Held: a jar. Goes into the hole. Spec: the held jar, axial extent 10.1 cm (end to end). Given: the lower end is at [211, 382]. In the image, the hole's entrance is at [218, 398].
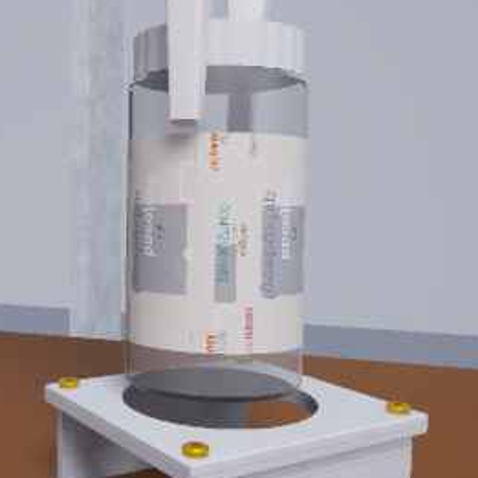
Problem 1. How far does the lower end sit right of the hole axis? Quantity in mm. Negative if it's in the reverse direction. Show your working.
Lower end at [211, 382], hole at [218, 398]
Gap along the axis ≈ 4.3 mm
Pushed straight in, it lands at [211, 397]
Its miss has a component of 6.9 px left
Scale that way ≈ 3.43 px/mm
Offset = 6.9 / 3.43 = 2.0 mm
=> -2.0

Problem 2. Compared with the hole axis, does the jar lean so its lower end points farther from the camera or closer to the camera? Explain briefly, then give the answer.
If it were straight, the jar would be seen about 75° from end-on
It's seen about 78° from end-on
Its tail end leans 78 - 75 = 3° farther from the camera, so its lower end points closer to the camera
=> closer

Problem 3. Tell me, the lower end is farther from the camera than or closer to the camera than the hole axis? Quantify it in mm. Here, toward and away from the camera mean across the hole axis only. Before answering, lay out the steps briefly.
Lower end at [211, 382], hole at [218, 398]
Gap along the axis ≈ 4.3 mm
Pushed straight in, it lands at [211, 397]
Its miss has a component of 0.5 px farther from the camera
Scale that way ≈ 0.96 px/mm
Offset = 0.5 / 0.96 = 0.5 mm
=> farther, 0.5 mm
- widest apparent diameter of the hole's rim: 196 px
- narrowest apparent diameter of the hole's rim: 55 px
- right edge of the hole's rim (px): [317, 403]
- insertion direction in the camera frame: [-0.01, 1.00, 0.08]
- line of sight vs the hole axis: 74 deg
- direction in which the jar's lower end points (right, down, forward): [-0.01, 1.00, 0.03]
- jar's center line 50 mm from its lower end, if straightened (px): [214, 214]
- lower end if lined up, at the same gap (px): [218, 383]
